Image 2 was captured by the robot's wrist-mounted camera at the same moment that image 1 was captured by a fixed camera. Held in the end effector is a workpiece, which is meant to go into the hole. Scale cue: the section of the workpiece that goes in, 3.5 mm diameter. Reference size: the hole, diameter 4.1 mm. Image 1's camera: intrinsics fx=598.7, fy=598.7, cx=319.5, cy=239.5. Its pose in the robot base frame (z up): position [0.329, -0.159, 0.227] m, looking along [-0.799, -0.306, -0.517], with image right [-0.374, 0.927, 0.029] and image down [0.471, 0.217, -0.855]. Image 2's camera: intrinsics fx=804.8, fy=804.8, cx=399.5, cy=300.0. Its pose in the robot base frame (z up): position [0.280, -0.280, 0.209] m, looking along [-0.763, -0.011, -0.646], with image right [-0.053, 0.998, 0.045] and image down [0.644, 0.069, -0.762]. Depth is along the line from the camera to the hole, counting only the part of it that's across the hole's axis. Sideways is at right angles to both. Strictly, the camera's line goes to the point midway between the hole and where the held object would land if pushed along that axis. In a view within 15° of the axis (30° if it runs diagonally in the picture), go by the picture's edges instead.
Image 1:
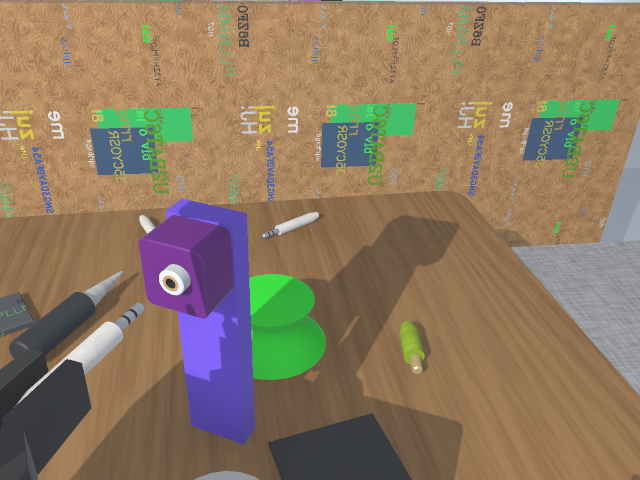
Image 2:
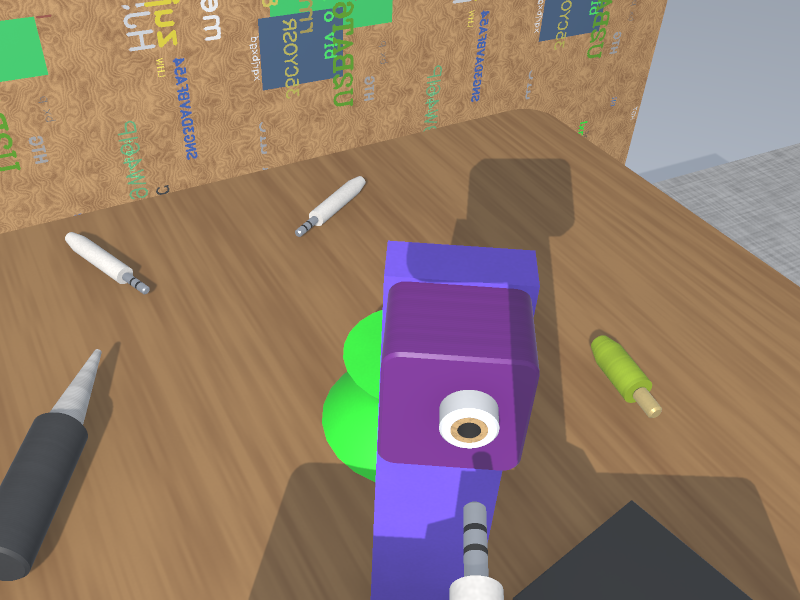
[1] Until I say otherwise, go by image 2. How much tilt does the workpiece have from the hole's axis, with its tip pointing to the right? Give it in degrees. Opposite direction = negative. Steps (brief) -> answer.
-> Tip at (474, 506)
10 mm back along its center line: (475, 564)
If it were straight, that would be at (475, 564)
The difference has a component of 0.0 px to the right
At about 6.97 px/mm, that's 0.0 / 6.97 = 0.0 mm
Its rear end leans asin(0.0 / 10) = 0° that way
Final answer: 0
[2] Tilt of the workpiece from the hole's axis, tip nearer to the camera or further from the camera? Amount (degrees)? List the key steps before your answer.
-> If it were straight, the workpiece would be seen about 54° from end-on
It's seen about 54° from end-on
Its rear end leans 54 - 54 = 0°
Final answer: 0 degrees
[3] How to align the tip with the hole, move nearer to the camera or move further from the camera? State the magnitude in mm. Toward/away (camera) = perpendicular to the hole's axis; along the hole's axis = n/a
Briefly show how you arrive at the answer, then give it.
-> Image 2: tip at (474, 506), hole at (469, 430)
Image 1: tip at (141, 306), hole at (170, 283)
Let g be the gap along the axis, d the offset away from image 2's camera, and s the offset to the right in image 2
s ≈ 0.6 mm
In image 2 it looks 11.5 mm out along the axis: 0.76 g + 0.65 d = 11.5
In image 1 it looks -1.1 mm across the axis (down is positive): 0.75 d + 0.67 s = -1.1
Solving: g = 16.8 mm, d = -2.0 mm
Final answer: further, 2.0 mm
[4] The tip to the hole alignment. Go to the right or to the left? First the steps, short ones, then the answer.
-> Tip at (474, 506), hole at (469, 430)
Gap along the axis ≈ 17.0 mm
Pushed straight in, it lands at (472, 422)
Its miss has a component of 3.8 px to the right
Scale that way ≈ 5.89 px/mm
Offset = 3.8 / 5.89 = 0.6 mm
Final answer: left
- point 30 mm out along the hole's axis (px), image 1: (115, 334)
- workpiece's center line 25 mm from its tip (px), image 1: (88, 354)
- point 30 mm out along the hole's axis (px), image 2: (471, 591)
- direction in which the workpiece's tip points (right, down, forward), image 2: [0.05, -0.64, 0.76]
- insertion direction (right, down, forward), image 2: [0.05, -0.64, 0.76]
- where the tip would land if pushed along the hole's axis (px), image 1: (170, 278)
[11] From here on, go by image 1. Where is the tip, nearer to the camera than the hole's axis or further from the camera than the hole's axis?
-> nearer
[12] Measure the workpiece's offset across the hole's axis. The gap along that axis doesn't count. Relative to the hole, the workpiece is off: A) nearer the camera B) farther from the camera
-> A
